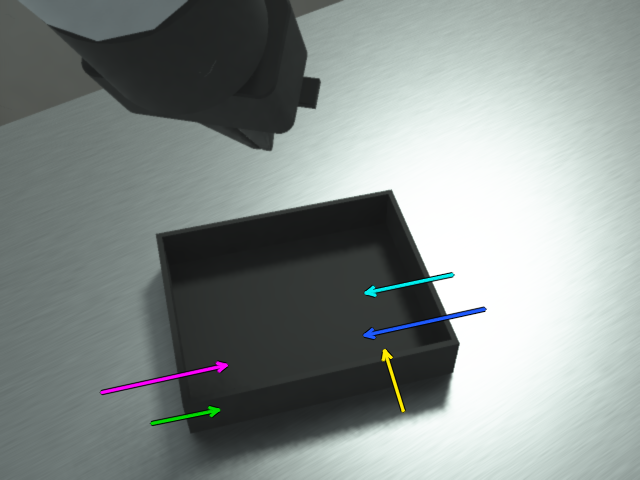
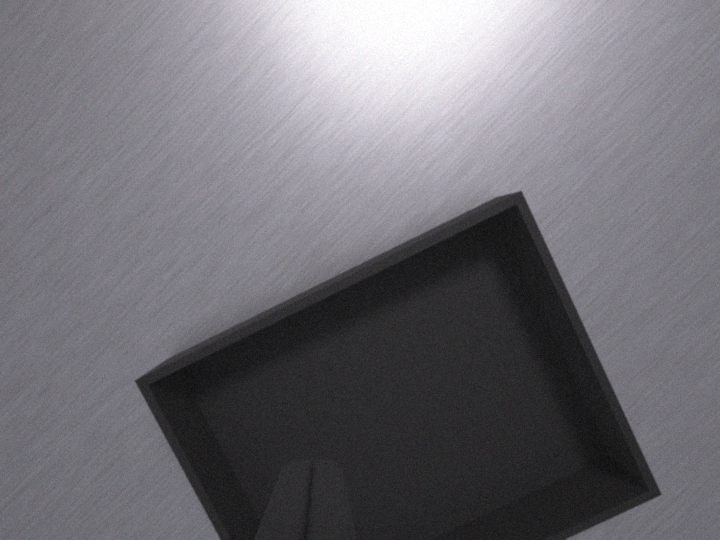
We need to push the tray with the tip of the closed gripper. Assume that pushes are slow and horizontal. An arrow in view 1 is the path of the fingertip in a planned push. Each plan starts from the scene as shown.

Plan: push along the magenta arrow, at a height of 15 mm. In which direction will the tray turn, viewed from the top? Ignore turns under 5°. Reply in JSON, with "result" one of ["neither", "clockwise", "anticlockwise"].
{"result": "anticlockwise"}

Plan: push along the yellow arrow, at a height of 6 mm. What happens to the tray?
It slides, and turns counterclockwise by about 10° (seen from above).

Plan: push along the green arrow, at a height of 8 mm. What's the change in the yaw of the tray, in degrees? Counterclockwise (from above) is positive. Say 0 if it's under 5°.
8
